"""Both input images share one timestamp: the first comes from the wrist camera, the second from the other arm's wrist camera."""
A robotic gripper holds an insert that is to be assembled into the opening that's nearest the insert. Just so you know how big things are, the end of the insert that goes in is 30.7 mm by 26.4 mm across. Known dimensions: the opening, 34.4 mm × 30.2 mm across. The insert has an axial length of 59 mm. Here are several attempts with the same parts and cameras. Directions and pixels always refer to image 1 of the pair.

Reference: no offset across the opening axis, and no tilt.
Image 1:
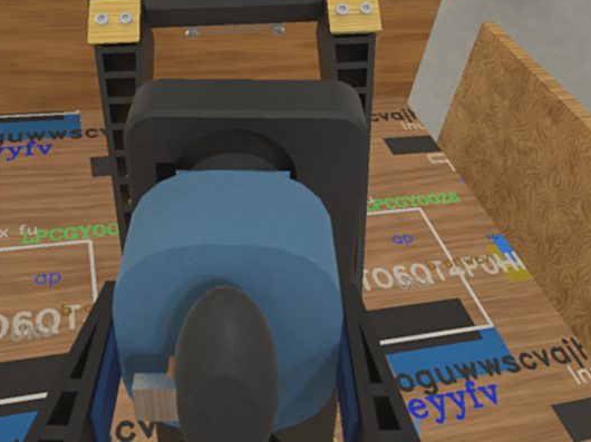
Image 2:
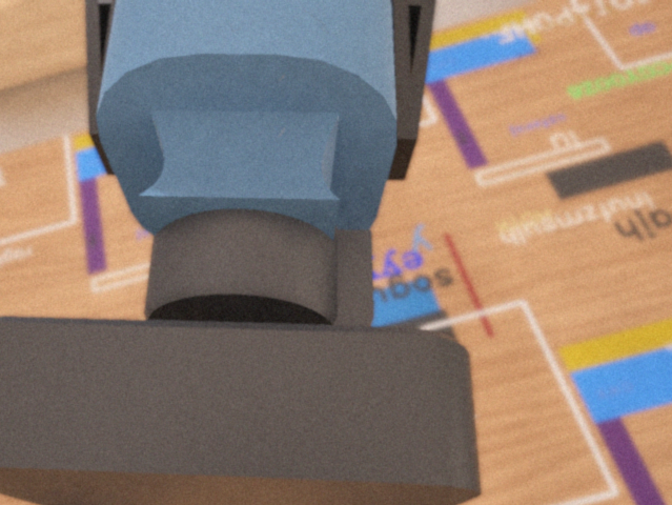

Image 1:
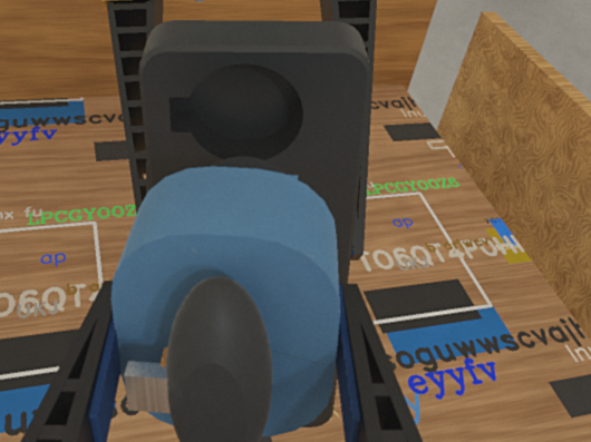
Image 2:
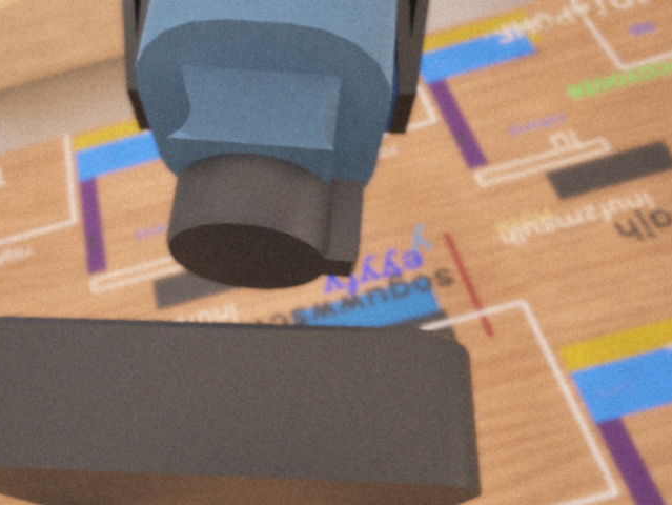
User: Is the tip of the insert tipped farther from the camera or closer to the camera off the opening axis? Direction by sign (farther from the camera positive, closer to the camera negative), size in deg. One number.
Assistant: 2.8
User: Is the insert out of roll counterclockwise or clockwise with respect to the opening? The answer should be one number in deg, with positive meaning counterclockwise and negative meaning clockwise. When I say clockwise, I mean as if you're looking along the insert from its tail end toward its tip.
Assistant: 0.0

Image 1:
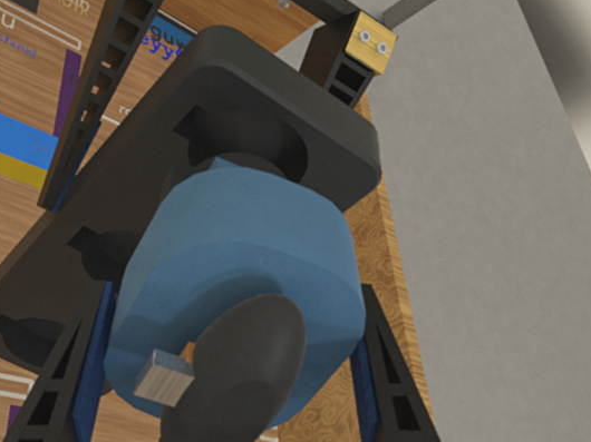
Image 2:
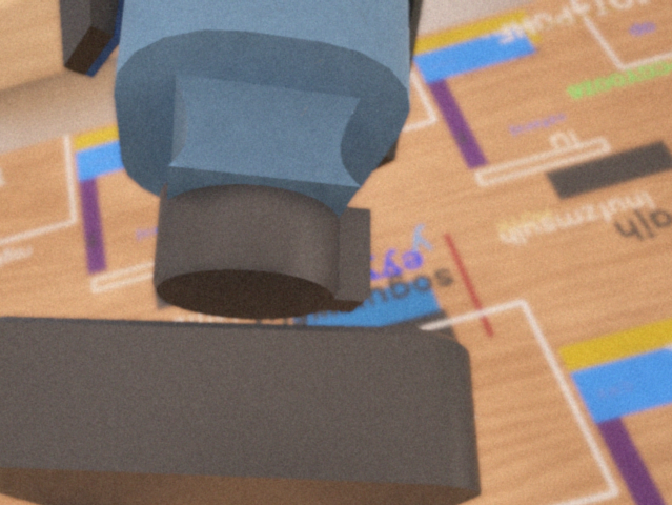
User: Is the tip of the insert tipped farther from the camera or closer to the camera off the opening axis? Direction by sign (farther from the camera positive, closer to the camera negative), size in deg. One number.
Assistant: 6.4
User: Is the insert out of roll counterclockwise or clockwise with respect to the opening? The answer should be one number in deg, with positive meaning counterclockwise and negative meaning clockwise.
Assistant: 11.2

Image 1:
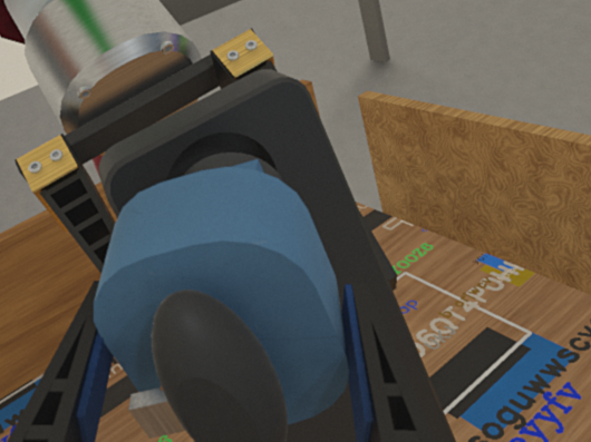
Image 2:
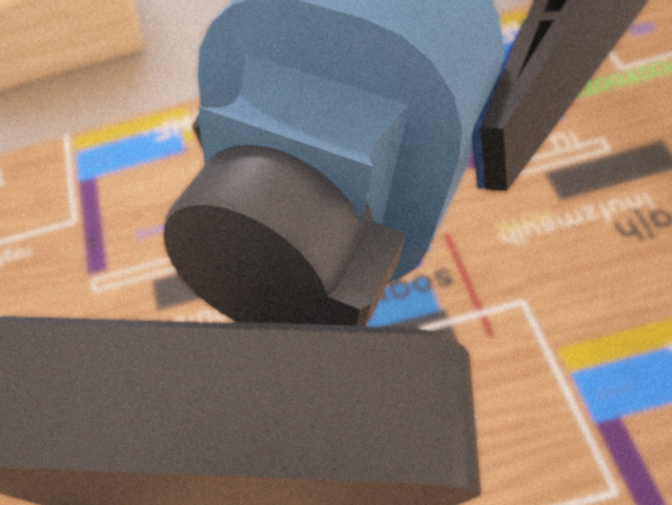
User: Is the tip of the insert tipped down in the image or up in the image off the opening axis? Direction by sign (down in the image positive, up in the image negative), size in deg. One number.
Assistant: -20.1
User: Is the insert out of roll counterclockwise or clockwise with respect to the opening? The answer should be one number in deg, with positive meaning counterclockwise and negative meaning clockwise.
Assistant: -1.2
